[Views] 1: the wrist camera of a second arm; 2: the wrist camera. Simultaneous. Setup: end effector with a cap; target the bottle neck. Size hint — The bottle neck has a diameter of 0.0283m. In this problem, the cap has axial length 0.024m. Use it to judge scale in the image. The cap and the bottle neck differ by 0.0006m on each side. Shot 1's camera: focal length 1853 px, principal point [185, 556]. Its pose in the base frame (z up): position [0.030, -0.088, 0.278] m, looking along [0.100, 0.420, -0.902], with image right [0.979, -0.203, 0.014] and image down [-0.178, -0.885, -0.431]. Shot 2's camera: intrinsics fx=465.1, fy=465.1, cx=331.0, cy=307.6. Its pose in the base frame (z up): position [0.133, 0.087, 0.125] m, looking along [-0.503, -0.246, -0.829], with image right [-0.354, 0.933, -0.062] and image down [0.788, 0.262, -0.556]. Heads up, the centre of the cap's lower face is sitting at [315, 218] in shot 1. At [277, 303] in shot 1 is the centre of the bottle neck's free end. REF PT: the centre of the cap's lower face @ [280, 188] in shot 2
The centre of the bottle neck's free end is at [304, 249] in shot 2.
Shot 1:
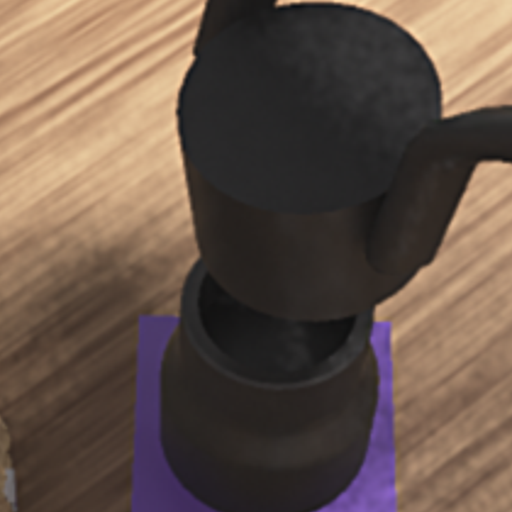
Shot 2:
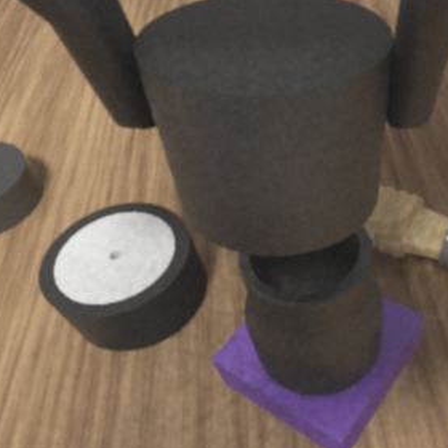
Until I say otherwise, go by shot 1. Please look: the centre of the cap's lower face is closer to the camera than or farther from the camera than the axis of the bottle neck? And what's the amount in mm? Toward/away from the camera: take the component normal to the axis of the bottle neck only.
Farther, 1 mm
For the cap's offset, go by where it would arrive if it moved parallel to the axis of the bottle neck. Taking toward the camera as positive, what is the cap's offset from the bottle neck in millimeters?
-1 mm
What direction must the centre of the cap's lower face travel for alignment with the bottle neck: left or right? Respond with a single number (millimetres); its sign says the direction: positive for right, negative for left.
-4
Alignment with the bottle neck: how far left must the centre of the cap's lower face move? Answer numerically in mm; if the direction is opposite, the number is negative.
4
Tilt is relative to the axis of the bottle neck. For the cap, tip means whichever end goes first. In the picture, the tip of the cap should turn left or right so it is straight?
left
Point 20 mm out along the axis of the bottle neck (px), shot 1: [286, 221]
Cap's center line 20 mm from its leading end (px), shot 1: [309, 124]
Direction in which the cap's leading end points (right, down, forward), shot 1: [0.10, 0.43, 0.90]
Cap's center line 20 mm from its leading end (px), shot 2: [268, 65]
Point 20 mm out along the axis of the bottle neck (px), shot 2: [291, 172]
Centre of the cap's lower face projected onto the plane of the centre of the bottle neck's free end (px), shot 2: [295, 263]
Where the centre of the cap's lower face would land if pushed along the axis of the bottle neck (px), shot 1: [305, 299]
